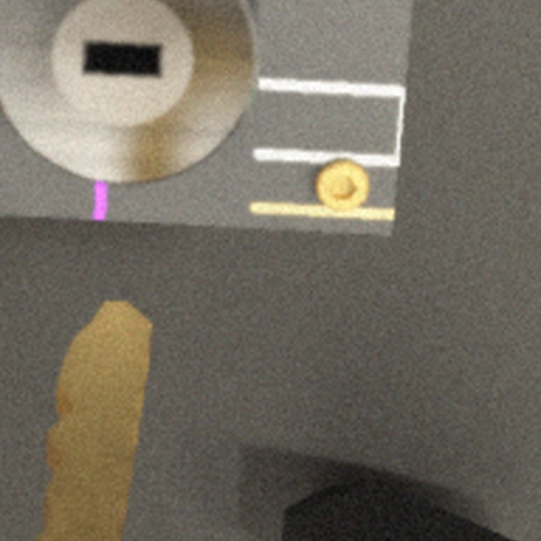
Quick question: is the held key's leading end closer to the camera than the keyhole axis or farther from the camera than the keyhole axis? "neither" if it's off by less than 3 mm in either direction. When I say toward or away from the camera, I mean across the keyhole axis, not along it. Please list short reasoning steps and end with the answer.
Tip at [116, 314], keyhole at [122, 59]
Gap along the axis ≈ 11.5 mm
Pushed straight in, it lands at [130, 248]
Its miss has a component of 181.5 px farther from the camera
Scale that way ≈ 10.71 px/mm
Offset = 181.5 / 10.71 = 16.9 mm
So: farther
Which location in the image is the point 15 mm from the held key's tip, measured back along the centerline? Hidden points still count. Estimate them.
[91, 427]
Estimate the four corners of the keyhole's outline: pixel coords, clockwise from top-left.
[83, 40], [163, 44], [161, 78], [82, 73]
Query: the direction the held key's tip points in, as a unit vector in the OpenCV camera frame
[-0.01, -0.22, 0.98]
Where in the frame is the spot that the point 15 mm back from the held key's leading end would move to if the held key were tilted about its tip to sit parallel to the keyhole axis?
[91, 427]
